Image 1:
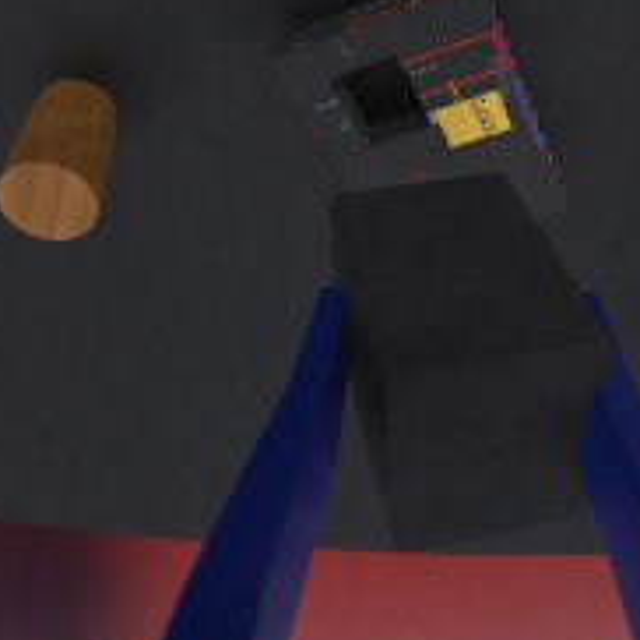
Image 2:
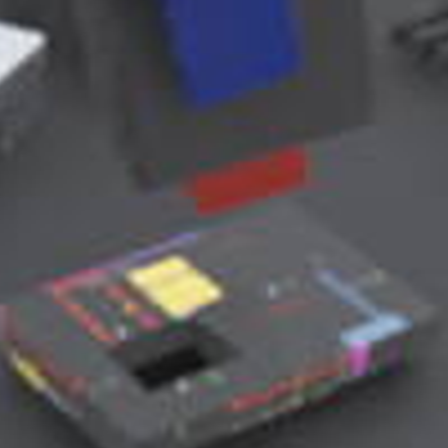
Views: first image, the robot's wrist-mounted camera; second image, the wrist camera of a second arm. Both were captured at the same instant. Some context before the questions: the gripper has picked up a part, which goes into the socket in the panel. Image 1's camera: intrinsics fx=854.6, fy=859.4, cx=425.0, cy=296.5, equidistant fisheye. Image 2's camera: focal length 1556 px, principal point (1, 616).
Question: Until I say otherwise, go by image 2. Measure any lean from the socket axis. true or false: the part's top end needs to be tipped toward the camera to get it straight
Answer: true
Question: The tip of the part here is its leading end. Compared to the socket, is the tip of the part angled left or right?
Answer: Right.
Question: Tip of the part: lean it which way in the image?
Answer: Left
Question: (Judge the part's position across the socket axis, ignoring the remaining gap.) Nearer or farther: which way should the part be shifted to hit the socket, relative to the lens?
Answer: Nearer
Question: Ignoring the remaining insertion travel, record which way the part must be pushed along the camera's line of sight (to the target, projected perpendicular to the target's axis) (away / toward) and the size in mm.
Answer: Toward, 8 mm
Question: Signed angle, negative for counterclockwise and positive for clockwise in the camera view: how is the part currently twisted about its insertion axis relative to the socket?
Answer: 22°
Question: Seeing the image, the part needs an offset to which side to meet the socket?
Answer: The left
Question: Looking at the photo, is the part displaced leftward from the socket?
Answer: No
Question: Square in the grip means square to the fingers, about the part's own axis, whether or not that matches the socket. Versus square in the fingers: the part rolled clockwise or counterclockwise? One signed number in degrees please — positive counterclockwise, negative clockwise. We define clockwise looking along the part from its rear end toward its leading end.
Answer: 2
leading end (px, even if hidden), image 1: (407, 239)
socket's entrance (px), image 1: (382, 102)
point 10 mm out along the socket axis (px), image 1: (383, 131)
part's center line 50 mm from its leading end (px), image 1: (477, 405)
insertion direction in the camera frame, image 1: [-0.07, -0.77, 0.63]
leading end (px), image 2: (246, 187)
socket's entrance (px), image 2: (172, 352)
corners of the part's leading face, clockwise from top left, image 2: (188, 190), (286, 159), (306, 185), (205, 216)
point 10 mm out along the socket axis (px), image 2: (176, 307)
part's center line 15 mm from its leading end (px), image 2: (231, 106)
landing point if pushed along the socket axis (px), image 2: (229, 332)
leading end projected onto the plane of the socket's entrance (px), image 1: (400, 142)
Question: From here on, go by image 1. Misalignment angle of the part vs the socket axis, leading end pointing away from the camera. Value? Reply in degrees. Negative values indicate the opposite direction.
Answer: 13
